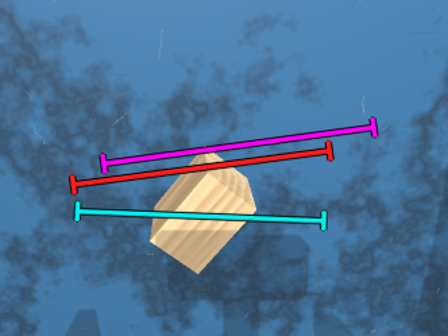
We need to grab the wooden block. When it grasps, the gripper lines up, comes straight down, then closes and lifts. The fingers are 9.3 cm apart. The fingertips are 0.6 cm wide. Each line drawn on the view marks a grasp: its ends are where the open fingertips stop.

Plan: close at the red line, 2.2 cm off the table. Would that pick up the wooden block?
No
